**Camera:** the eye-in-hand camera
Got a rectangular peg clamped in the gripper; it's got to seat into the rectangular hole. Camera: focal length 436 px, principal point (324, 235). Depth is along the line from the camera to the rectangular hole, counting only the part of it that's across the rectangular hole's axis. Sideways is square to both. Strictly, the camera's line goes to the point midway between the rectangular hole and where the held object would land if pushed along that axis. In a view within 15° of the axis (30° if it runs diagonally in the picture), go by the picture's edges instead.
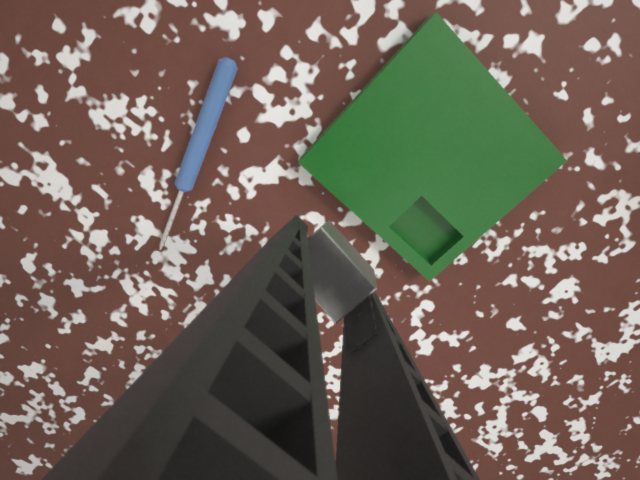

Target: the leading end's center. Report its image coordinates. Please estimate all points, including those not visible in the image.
(335, 259)

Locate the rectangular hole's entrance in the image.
(426, 231)

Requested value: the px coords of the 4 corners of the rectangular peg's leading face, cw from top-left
(299, 249), (329, 221), (372, 269), (341, 295)

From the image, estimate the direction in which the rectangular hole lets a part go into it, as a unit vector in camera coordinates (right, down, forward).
[0.00, -0.36, 0.93]

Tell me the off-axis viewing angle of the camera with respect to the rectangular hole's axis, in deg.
24°

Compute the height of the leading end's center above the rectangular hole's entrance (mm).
31 mm

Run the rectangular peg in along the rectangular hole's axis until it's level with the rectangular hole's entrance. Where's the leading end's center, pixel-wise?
(333, 227)

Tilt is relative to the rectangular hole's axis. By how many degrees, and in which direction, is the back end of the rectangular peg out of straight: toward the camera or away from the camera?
17°, toward the camera

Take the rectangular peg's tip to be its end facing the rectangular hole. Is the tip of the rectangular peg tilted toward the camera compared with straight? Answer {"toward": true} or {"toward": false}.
{"toward": false}

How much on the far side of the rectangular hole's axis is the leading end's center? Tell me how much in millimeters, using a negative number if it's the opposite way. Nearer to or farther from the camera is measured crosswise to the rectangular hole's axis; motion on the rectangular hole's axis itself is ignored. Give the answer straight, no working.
-15
